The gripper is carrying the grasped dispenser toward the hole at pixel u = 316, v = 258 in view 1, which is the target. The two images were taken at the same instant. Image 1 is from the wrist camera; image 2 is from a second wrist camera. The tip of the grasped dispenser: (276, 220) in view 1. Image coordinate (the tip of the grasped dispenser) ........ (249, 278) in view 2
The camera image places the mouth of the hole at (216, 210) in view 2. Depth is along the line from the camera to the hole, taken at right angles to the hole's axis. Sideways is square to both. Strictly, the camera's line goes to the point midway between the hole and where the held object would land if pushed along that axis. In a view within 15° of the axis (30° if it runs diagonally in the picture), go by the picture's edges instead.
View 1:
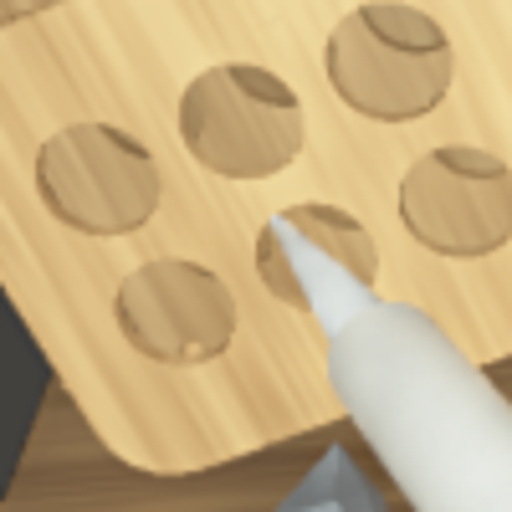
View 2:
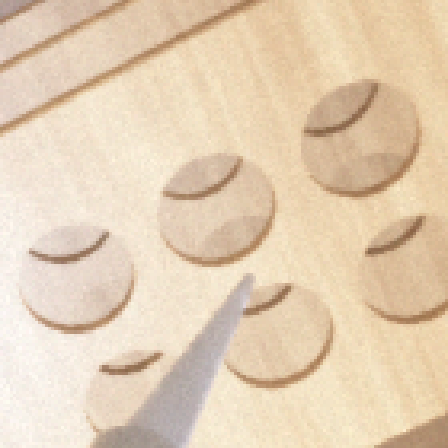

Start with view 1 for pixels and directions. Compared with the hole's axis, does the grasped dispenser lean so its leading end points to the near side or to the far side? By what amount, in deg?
16° to the far side
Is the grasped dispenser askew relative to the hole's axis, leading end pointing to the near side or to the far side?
far side
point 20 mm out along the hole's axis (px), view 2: (241, 270)
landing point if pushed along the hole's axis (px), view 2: (243, 263)
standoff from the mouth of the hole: 5.0 mm
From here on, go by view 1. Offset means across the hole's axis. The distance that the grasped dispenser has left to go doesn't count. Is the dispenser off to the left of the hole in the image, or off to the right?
It's off to the left.
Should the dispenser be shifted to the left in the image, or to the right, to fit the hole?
It should be shifted to the right.
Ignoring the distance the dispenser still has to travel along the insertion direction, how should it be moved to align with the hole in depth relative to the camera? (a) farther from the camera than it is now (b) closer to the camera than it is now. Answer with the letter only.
a
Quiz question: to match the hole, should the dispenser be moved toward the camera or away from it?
Away from it
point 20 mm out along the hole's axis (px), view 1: (286, 335)
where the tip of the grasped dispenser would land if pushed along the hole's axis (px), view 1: (284, 203)
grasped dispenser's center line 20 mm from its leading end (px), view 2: (203, 356)
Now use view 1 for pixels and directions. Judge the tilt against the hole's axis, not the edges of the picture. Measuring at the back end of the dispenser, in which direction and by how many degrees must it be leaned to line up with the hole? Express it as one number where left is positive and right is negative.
+20°
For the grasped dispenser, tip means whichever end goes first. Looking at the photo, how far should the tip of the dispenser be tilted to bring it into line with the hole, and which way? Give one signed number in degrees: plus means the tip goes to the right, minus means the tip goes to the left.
20°
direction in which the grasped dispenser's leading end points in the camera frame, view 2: [0.36, -0.60, 0.71]
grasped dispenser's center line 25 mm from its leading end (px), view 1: (331, 290)
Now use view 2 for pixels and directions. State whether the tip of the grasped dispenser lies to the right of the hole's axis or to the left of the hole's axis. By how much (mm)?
0.6 mm right
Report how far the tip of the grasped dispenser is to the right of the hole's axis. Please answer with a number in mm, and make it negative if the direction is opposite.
0.6
